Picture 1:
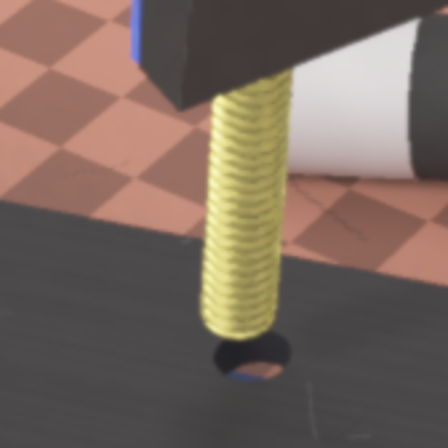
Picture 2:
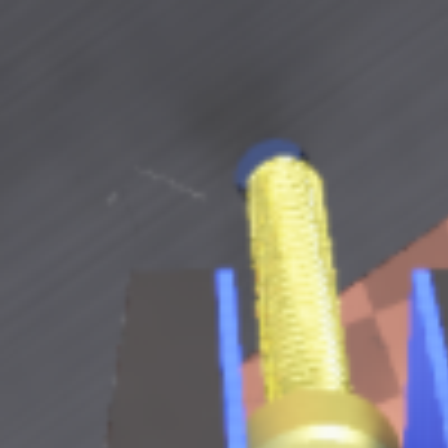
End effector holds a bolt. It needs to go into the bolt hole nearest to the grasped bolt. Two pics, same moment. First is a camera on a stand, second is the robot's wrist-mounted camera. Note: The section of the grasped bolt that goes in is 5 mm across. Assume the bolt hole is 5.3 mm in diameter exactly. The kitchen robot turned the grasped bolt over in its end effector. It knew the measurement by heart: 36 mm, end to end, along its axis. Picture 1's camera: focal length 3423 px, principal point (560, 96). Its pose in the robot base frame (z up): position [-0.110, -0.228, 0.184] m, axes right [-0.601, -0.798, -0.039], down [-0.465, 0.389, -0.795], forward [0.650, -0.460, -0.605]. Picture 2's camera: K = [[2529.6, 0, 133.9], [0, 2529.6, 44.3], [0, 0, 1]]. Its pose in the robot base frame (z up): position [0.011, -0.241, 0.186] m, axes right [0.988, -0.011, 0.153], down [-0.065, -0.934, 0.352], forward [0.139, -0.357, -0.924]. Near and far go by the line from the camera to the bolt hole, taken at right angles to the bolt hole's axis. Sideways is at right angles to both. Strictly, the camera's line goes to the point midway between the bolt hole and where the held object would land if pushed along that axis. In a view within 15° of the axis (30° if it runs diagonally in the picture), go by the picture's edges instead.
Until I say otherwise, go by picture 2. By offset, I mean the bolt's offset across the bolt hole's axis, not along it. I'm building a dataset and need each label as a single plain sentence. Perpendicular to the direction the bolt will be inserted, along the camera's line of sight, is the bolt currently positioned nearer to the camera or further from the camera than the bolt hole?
It is positioned nearer to the camera.

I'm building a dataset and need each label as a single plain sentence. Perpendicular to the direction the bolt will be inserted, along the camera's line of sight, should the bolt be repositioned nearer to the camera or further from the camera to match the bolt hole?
It should be repositioned further from the camera.

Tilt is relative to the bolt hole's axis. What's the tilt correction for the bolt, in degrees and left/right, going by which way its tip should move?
10° left

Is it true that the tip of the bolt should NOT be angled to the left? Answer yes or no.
no
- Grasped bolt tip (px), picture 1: (238, 314)
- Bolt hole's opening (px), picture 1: (252, 354)
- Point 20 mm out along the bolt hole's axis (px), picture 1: (223, 118)
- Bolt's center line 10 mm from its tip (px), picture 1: (245, 205)
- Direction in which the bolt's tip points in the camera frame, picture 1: [-0.11, 0.74, 0.66]
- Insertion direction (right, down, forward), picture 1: [0.04, 0.80, 0.60]
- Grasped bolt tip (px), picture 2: (283, 189)
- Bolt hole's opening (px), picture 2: (273, 175)
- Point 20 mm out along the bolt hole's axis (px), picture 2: (340, 306)
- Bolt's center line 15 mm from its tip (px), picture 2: (297, 306)
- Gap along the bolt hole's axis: 4.1 mm
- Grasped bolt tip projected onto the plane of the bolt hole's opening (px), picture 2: (271, 164)
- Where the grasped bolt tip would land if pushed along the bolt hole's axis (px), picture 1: (243, 360)
